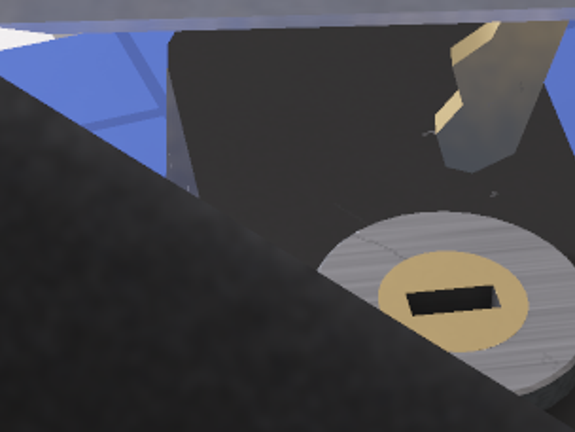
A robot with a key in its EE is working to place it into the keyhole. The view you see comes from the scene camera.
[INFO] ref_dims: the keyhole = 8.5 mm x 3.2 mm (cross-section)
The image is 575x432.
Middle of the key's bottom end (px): x=458, y=160
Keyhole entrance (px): x=453, y=300
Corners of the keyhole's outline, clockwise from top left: x=405, y=293, x=493, y=285, x=501, y=307, x=412, y=316
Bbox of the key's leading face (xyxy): [444, 148, 472, 173]
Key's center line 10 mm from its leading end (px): x=495, y=67
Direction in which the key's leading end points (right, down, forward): [-0.30, 0.78, 0.55]
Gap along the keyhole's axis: 21.4 mm
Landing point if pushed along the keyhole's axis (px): x=440, y=344
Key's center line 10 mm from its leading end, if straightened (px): x=467, y=67
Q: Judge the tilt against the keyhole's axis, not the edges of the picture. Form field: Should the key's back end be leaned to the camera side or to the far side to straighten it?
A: The back end should be leaned 5.1° to the camera side.
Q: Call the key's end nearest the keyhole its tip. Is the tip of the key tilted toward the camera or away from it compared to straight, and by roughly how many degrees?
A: Toward the camera, 5.1°
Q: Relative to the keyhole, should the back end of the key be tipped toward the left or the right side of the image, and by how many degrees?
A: Toward the left side, 13.6 degrees
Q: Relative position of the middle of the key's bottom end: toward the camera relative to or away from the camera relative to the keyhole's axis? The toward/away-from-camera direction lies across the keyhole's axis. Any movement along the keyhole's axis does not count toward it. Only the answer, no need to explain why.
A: Toward
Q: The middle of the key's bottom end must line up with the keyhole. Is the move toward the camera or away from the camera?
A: Away
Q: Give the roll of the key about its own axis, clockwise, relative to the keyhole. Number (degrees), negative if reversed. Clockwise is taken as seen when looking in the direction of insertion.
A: +11.1
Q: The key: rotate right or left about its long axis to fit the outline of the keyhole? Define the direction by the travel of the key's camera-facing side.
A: Right
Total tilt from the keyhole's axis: 14.5°
